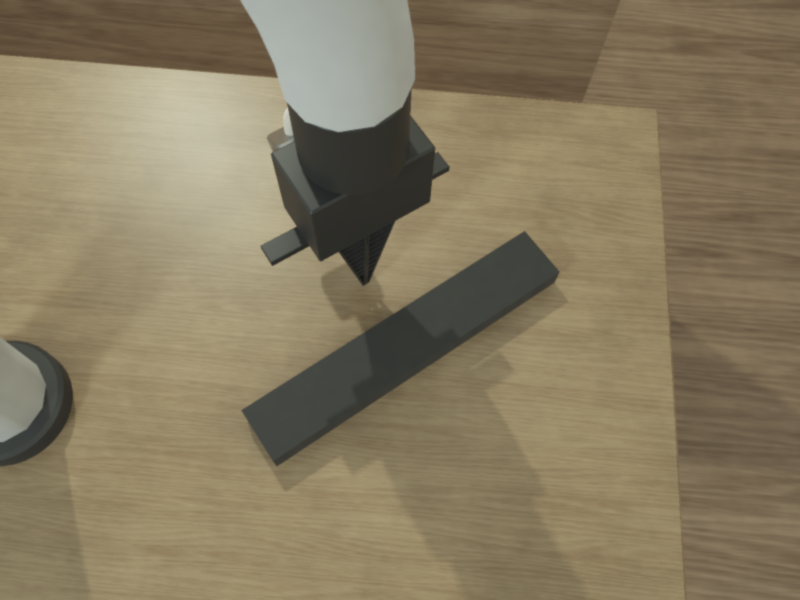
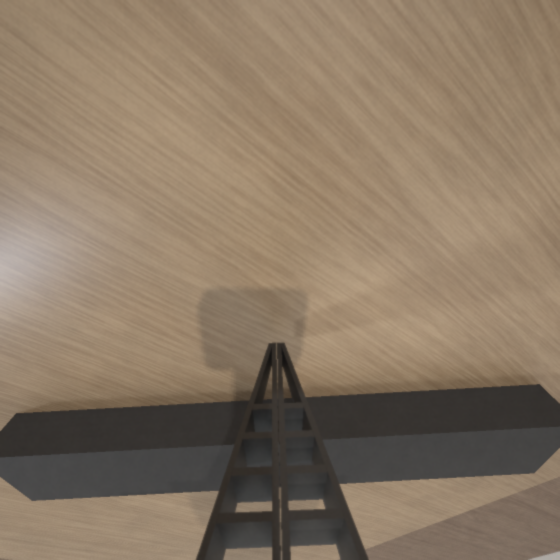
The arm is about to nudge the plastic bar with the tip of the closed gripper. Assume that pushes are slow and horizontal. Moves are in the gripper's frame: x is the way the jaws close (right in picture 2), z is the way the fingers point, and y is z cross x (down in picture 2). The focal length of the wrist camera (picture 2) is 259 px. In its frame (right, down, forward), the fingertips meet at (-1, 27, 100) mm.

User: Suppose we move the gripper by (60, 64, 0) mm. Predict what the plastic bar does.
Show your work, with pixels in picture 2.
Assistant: The push goes from (276, 351) to (394, 436).
In picture 2, it goes mostly right.
The center of mass is at (280, 443). Projected to the push's height, it's at (279, 439).
The push's line passes above the center of mass.
Pushing right, above the center of mass, turns it clockwise.
Answer: It slides, and turns clockwise by about 10° (seen from above).

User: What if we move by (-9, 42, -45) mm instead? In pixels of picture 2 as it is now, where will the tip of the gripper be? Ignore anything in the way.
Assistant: (253, 552)
